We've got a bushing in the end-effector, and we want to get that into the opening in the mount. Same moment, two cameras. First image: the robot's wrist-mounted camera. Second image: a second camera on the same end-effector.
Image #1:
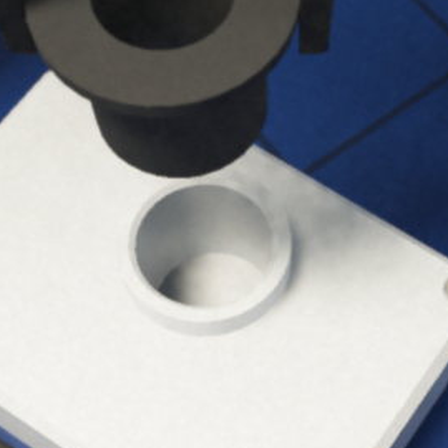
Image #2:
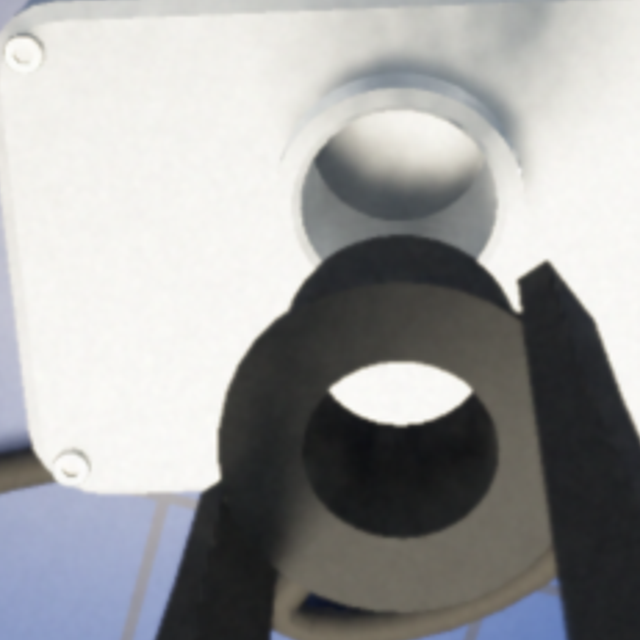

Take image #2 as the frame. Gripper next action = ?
It's lined up and straight, so guide it straight in.
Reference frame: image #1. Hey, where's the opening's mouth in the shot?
[203, 241]
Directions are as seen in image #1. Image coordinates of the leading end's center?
[181, 103]
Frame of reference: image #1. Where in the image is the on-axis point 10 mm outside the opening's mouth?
[198, 210]
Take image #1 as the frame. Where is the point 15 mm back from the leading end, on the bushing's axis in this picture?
[168, 25]
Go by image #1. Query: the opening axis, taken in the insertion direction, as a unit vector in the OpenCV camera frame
[0.00, 0.32, 0.95]
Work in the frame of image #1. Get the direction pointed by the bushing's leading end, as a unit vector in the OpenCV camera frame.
[0.00, 0.32, 0.95]
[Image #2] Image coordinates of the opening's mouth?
[399, 208]
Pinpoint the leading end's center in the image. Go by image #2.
[400, 345]
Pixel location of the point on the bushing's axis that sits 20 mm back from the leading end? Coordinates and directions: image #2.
[400, 448]
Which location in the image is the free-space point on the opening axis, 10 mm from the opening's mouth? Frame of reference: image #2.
[399, 240]
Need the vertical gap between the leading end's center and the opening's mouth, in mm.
37.5 mm
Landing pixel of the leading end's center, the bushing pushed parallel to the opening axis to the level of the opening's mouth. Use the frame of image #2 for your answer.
[400, 207]
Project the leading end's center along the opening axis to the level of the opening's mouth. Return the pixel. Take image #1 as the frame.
[204, 241]
